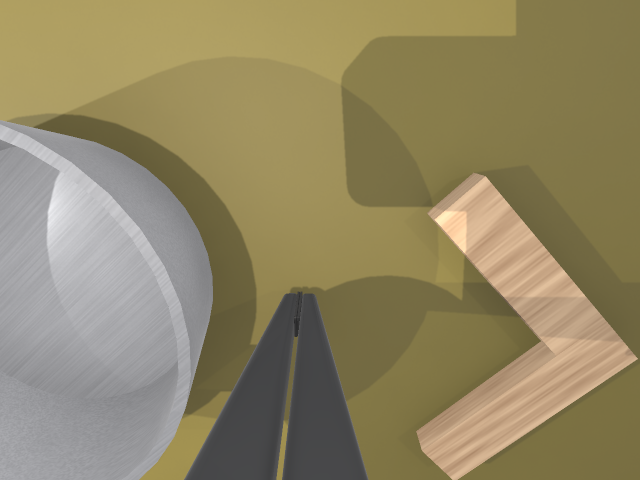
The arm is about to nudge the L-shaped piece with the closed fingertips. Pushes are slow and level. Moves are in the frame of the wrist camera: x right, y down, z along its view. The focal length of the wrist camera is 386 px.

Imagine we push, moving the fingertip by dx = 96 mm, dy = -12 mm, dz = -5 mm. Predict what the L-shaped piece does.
It slides, and turns clockwise by about 30° (seen from above).

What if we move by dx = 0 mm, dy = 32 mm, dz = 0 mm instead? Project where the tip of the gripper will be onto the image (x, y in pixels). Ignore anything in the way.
(300, 383)

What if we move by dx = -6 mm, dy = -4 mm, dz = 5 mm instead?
(286, 289)
